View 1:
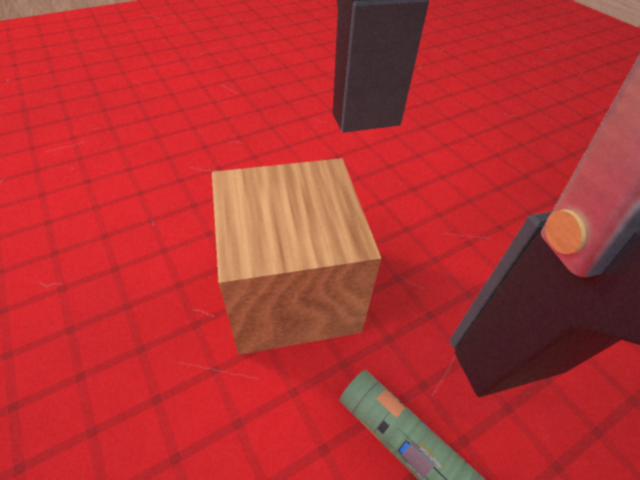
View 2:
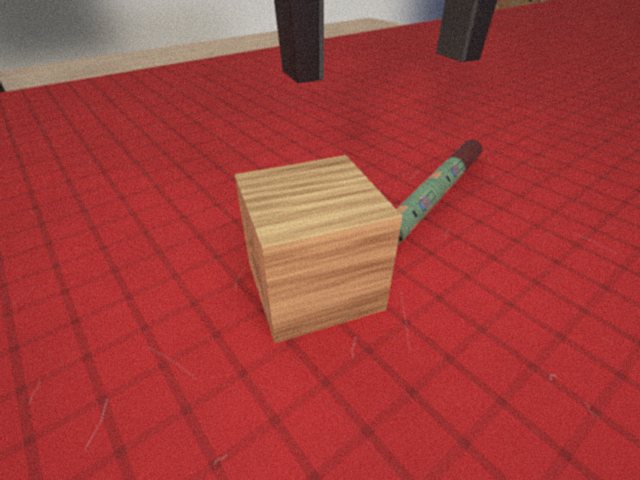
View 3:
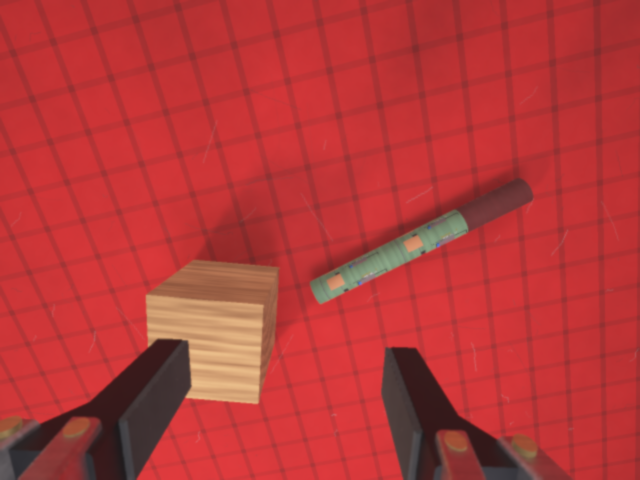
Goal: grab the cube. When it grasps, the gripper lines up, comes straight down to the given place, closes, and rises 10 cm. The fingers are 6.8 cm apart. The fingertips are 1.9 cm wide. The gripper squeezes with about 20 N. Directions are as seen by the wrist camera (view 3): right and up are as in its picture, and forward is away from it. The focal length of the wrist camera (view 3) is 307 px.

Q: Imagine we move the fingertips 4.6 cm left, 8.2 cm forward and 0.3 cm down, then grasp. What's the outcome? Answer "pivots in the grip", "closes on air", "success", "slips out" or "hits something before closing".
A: success

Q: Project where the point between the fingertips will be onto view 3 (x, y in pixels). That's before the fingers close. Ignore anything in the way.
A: [226, 317]

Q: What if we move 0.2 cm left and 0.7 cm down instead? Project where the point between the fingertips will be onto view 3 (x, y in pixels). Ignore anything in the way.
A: [280, 386]

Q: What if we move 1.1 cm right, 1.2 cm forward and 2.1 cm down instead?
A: [318, 407]

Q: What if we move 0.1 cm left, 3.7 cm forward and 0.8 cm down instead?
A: [293, 351]

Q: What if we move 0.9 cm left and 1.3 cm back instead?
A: [255, 383]

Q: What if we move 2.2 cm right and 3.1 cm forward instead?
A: [342, 338]

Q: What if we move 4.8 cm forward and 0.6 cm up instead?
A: [296, 315]

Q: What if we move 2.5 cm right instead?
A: [356, 366]

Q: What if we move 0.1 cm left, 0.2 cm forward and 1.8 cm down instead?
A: [285, 414]
